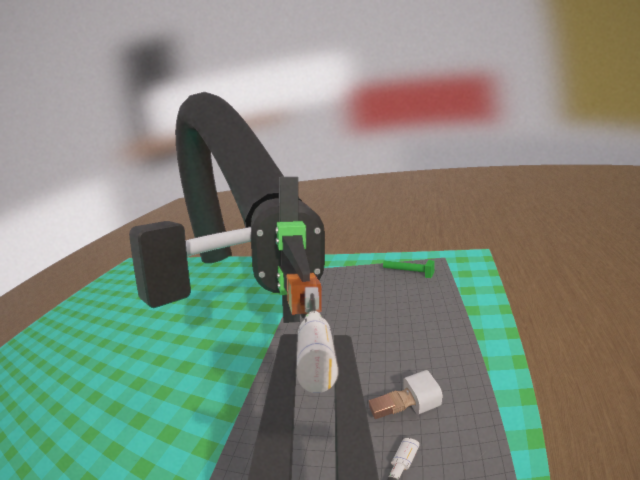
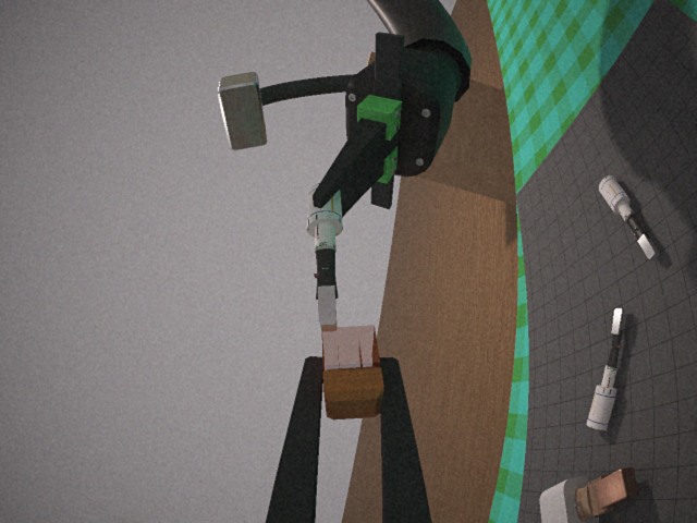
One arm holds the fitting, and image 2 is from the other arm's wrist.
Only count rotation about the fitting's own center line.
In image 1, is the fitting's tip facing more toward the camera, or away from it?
away
